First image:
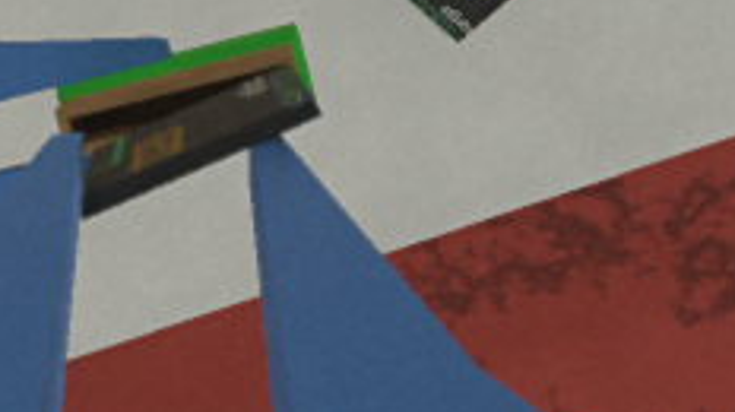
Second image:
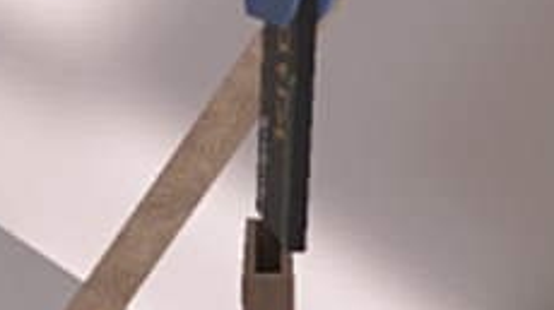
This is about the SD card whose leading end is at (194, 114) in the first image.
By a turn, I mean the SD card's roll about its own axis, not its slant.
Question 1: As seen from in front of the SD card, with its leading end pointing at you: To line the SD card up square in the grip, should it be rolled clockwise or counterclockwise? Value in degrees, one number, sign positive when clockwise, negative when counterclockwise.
-24

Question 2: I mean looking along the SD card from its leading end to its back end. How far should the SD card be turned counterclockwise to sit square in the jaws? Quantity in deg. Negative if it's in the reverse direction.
24

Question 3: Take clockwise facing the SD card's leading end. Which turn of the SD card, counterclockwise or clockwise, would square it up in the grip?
Counterclockwise

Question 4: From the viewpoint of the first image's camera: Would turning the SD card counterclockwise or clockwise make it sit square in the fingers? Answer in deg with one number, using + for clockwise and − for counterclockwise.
24
